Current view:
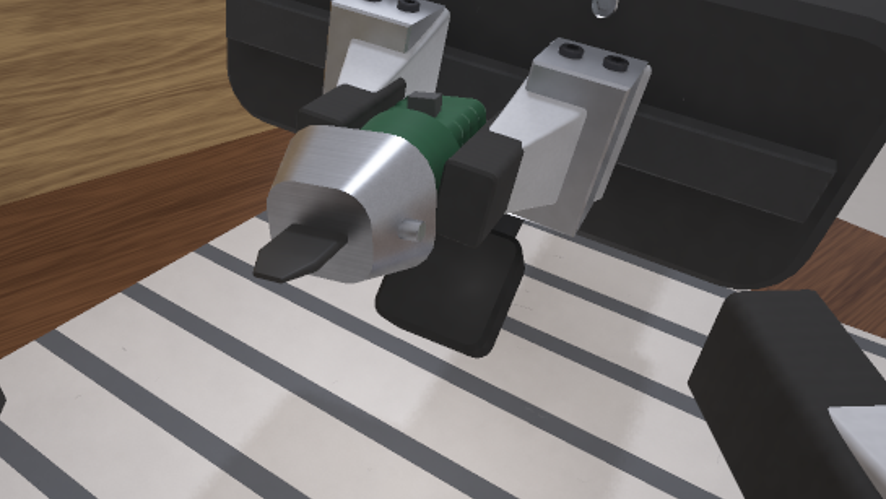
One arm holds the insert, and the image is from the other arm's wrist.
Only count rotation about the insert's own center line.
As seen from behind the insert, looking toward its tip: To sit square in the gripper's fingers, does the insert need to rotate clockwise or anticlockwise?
Anticlockwise
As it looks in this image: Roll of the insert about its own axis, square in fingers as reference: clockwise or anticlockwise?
Anticlockwise
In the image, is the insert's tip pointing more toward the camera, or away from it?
Toward
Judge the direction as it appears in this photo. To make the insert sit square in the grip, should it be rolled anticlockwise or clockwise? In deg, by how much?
Clockwise, 11°
